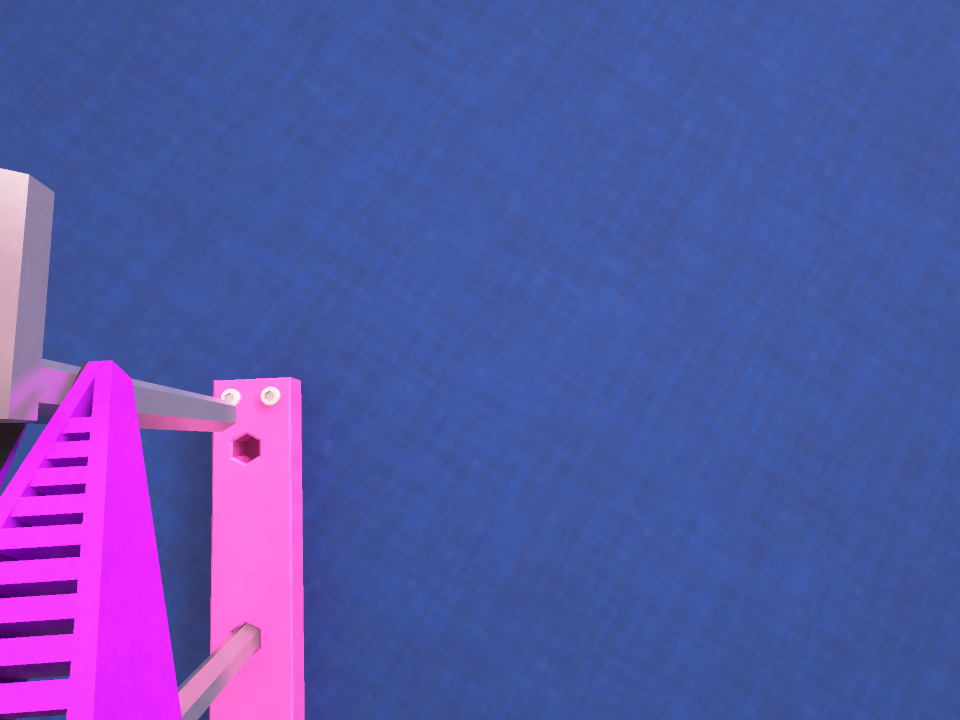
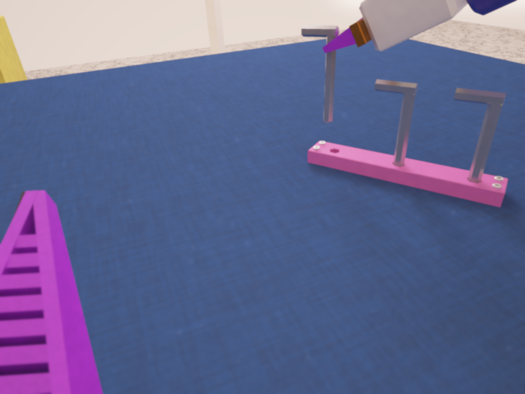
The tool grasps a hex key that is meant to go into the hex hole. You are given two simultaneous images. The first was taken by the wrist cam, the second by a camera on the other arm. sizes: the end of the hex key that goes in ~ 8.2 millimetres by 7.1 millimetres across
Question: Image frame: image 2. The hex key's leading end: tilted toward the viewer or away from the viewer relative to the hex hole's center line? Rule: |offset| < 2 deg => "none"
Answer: Toward
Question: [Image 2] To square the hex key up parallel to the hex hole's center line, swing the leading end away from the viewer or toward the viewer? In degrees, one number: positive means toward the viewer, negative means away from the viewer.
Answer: -4
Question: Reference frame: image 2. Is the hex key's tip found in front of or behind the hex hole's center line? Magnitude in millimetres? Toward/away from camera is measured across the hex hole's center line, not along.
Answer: Behind, 6.6 mm
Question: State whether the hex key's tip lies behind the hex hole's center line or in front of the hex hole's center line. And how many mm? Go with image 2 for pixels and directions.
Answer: Behind, 6.6 mm
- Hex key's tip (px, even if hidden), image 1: [221, 415]
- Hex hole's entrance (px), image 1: [245, 448]
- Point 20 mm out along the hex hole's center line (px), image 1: [213, 452]
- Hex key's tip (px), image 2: [327, 121]
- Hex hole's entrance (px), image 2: [334, 150]
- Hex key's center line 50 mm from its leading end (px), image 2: [330, 56]
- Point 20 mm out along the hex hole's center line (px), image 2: [336, 127]
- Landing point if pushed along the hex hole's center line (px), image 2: [326, 147]
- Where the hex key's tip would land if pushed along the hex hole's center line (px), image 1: [257, 417]
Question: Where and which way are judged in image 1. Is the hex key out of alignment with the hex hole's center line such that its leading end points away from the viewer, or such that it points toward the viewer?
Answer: Away
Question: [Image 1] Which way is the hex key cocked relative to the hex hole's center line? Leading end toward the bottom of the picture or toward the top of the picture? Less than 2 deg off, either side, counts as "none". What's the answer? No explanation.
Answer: none
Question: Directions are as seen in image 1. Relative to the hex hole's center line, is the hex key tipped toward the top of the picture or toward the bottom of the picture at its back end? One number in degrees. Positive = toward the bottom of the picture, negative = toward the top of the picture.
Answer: -2
